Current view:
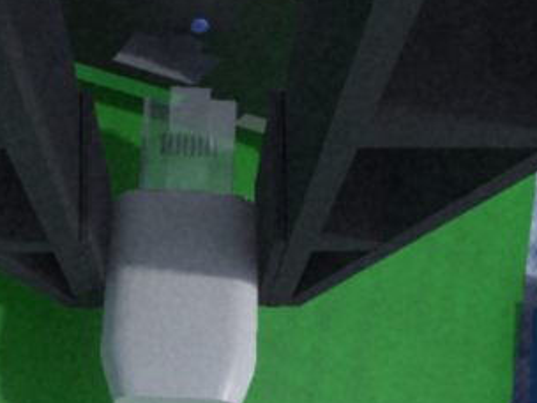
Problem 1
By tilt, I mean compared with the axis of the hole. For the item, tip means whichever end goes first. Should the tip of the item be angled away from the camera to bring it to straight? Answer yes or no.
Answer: no
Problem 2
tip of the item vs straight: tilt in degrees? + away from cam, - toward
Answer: +8.4°
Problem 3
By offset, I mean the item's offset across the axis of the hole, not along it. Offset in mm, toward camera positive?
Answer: -3 mm
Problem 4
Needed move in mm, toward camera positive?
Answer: 3 mm
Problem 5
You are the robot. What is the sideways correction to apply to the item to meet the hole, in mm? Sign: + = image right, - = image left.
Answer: -3 mm
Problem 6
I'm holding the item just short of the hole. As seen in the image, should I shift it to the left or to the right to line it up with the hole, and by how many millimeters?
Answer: To the left, 3 mm
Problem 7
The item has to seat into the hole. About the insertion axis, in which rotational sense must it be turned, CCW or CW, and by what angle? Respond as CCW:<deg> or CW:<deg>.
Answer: CW:27.4
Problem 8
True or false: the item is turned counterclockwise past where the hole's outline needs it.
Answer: True
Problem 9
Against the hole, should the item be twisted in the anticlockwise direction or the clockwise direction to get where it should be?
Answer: clockwise
